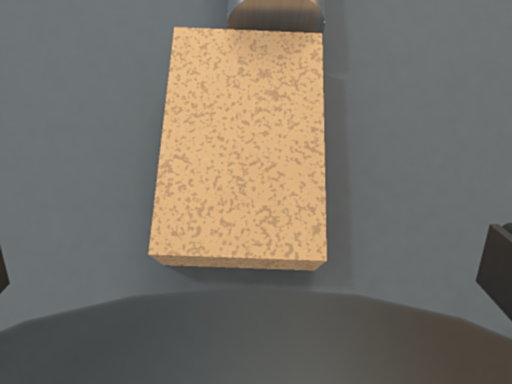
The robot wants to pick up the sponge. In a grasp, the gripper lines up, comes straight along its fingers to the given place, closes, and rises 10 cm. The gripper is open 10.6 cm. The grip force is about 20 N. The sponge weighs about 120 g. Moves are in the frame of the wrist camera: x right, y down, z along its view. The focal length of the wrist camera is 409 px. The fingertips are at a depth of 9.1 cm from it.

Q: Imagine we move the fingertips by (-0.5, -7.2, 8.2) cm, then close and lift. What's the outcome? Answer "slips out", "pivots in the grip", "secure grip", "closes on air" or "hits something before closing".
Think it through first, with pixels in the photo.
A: Open fingertips: (112, 53) and (363, 55)
Their height above the table: 1.9 cm
Way in: clear.
The fingers overlap it by 1.6 cm from their tips.
Width at the pads: 6.0 cm
Once gripped, the pads press on it head-on.
Weight: about 120 g
Center of mass: (243, 147)
The pads can hold that.
Answer: secure grip

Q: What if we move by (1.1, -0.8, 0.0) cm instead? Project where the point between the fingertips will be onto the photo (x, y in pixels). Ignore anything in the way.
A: (295, 217)

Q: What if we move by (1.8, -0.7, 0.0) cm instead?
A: (326, 220)

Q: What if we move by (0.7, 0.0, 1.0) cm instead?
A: (274, 247)
